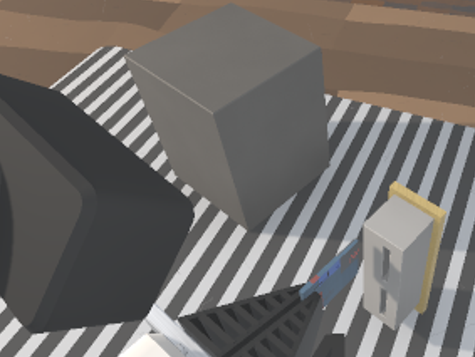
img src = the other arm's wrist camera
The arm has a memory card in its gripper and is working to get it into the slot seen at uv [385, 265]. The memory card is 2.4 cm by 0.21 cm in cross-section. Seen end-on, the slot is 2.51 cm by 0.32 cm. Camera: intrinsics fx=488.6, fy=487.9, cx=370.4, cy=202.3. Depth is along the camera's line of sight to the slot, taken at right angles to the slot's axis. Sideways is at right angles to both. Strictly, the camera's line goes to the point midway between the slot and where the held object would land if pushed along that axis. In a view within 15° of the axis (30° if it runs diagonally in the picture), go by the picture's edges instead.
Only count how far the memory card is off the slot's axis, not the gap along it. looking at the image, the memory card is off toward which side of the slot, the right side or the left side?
the left side

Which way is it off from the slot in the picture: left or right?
Left

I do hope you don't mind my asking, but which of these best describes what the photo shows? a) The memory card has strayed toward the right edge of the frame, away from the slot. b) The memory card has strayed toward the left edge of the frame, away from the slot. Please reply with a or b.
b
